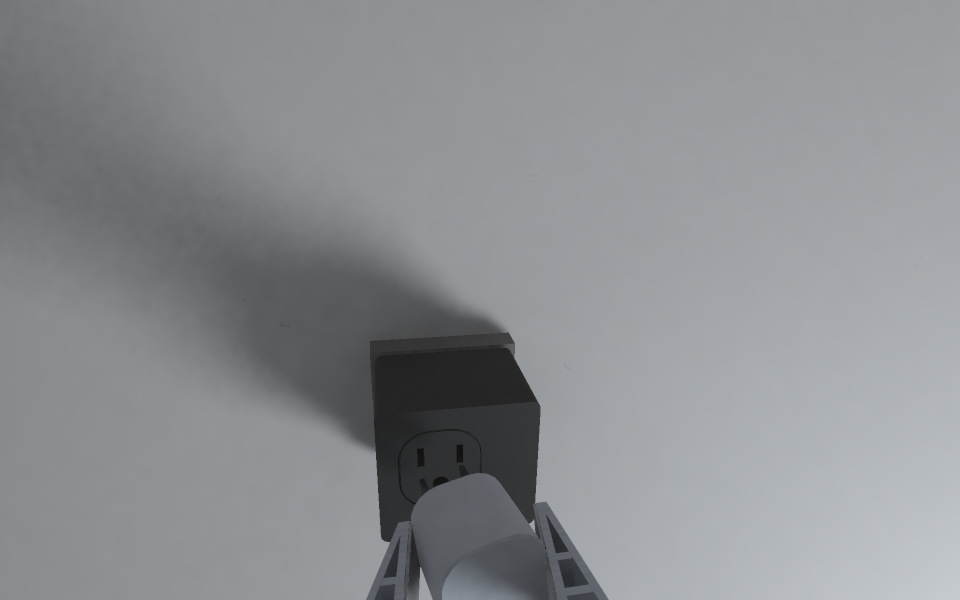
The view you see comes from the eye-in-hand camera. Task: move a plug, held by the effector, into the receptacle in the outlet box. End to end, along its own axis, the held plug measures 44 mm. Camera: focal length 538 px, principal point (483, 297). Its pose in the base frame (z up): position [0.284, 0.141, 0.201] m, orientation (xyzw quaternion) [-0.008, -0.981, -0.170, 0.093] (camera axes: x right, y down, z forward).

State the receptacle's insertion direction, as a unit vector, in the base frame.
[0.00, 0.00, -1.00]
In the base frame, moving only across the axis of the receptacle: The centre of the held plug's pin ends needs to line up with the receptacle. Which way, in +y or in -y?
-y
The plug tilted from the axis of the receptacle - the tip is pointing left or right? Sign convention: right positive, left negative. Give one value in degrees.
-11
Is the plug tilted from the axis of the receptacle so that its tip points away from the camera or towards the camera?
away
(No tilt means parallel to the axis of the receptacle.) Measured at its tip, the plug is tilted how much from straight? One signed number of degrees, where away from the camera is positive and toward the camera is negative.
+4°
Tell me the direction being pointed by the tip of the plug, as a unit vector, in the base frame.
[0.18, 0.09, -0.98]
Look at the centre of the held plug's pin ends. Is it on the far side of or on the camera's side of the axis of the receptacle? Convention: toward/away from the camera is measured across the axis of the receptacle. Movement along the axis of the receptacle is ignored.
far side
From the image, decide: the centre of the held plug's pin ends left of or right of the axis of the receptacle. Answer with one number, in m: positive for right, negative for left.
0.0001
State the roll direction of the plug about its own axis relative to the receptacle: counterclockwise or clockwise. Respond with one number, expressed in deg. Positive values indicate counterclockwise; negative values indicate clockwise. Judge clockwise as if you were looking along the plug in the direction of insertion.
8
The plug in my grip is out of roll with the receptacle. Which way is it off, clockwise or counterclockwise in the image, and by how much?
Counterclockwise, by 8°.
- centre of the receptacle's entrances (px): (440, 468)
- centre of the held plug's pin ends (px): (445, 494)
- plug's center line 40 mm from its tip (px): (492, 585)
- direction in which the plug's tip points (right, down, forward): [-0.36, -0.23, 0.91]
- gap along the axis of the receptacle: 0.0107 m
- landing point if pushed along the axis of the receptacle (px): (441, 472)
